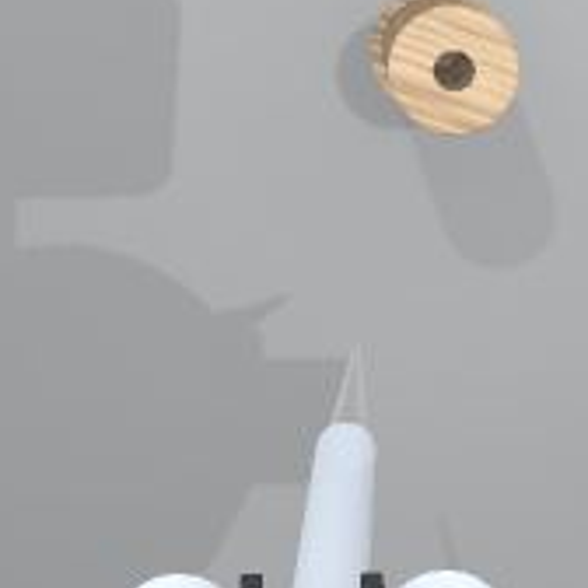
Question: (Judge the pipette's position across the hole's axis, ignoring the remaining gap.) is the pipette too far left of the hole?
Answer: yes
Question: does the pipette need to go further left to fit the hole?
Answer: no
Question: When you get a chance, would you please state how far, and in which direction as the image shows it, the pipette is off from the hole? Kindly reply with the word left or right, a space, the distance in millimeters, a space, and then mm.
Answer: left 14 mm
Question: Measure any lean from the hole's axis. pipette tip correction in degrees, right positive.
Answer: -2
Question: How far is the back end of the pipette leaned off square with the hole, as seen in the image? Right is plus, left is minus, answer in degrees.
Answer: -2°
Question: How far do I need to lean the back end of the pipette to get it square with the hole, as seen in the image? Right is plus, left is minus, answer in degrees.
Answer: 2°
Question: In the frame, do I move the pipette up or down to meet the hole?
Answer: up
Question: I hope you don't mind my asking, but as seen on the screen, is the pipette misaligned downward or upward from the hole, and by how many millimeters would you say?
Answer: Downward, 38 mm
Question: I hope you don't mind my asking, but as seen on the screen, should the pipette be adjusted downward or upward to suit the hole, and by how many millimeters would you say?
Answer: Upward, 38 mm
